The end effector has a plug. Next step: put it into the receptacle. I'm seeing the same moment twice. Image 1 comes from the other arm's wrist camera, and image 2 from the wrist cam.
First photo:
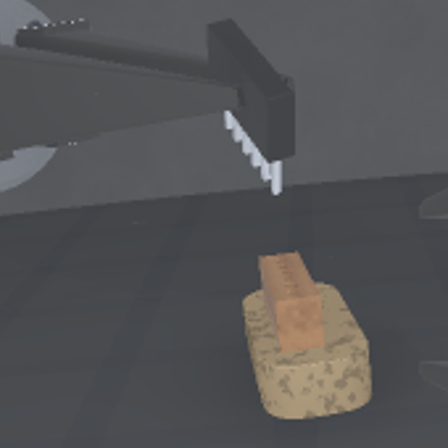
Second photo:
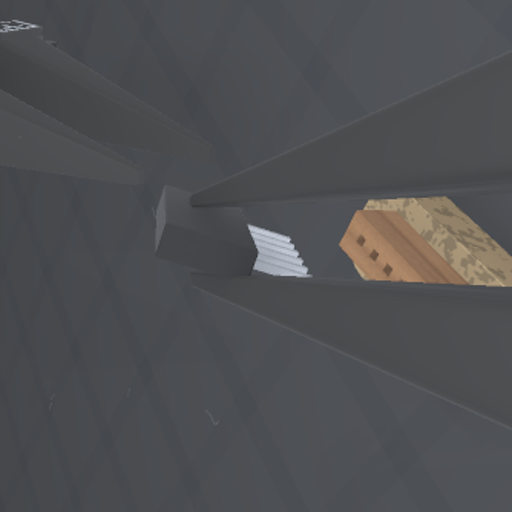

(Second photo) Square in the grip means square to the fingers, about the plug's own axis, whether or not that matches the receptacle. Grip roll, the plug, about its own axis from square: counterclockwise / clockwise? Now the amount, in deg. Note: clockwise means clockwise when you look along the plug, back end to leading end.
Clockwise, 16 degrees
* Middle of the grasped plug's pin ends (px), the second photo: (298, 259)
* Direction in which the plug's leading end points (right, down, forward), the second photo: [0.95, 0.29, 0.14]

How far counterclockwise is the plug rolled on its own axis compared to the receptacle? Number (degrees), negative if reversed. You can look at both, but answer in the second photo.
17

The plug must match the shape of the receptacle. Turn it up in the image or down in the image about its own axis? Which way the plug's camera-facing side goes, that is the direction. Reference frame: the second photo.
Down
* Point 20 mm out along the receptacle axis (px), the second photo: (320, 280)
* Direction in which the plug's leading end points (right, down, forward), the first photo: [-0.11, 0.68, 0.73]
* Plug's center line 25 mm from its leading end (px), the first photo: (248, 64)
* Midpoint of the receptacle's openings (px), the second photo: (393, 277)
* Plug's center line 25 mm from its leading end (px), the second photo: (171, 220)

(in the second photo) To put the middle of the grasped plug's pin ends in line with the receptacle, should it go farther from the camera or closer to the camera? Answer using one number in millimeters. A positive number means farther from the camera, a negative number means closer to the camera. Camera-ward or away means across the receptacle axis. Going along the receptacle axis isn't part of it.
3.4
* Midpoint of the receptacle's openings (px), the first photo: (287, 274)
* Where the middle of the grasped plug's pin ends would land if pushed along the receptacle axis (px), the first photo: (264, 277)

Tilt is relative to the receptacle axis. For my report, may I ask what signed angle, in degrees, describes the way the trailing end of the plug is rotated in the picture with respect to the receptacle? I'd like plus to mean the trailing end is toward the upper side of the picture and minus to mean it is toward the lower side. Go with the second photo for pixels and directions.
+18°
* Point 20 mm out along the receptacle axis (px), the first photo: (278, 190)

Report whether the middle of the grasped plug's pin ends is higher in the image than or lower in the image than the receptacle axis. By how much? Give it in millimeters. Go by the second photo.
Higher, 4.0 mm
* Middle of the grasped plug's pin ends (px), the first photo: (251, 157)

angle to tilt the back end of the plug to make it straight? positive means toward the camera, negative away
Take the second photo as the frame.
+24°

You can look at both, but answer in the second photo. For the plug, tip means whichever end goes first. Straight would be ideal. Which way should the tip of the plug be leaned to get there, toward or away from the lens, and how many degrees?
Away from the lens, 24°
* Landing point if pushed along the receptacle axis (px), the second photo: (405, 257)
